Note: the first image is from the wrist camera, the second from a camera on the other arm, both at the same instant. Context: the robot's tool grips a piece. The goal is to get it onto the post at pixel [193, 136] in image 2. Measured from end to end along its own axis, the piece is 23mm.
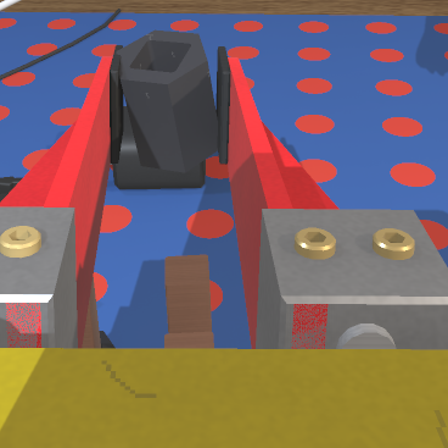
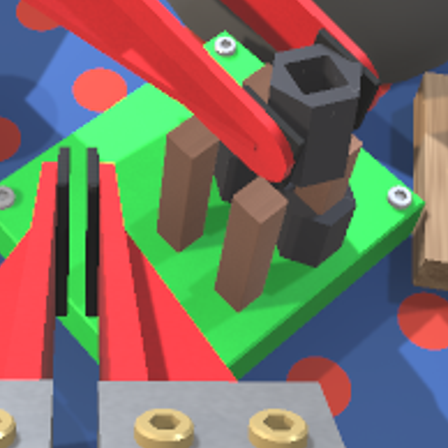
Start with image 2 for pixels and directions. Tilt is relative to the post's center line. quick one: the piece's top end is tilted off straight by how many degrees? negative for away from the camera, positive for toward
-11°

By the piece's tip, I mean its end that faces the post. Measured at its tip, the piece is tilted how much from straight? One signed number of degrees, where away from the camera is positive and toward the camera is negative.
-11°

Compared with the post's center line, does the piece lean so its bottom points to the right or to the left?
right

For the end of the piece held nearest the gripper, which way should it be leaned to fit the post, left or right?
right

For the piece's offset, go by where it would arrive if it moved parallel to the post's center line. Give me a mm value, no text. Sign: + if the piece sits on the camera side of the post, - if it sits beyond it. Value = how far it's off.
17.8

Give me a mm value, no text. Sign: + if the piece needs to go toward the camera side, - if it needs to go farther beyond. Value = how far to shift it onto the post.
-17.8

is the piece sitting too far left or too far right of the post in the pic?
too far right

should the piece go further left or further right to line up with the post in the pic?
further left

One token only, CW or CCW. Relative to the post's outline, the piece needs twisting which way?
CCW

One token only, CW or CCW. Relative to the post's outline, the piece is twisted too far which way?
CW
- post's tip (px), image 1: [189, 351]
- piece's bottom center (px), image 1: [178, 142]
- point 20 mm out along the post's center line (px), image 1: [184, 264]
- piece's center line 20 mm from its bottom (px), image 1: [162, 66]
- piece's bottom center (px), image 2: [304, 155]
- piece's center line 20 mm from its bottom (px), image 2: [314, 84]
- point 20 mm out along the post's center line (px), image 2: [200, 86]
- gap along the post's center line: 26.8 mm
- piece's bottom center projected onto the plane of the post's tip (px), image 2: [285, 220]
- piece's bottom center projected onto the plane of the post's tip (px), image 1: [184, 246]
